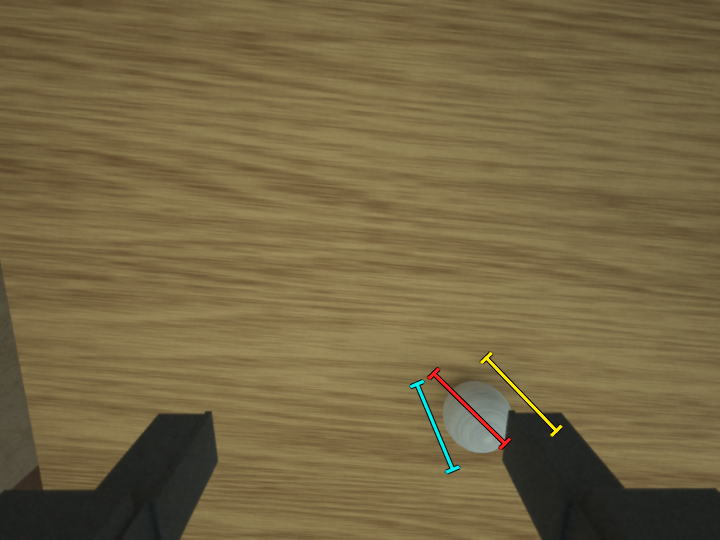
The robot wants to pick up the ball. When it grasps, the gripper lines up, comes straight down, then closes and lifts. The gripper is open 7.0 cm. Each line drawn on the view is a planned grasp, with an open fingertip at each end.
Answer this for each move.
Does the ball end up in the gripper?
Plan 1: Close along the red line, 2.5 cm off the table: Yes
